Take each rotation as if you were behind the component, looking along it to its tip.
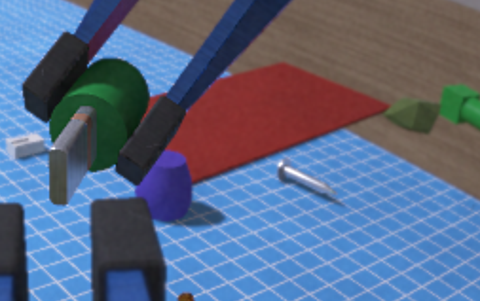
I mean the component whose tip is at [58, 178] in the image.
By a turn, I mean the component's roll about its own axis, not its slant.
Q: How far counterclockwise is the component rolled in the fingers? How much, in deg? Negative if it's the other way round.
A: -26
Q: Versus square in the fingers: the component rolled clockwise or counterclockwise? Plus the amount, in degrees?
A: clockwise, 26 degrees
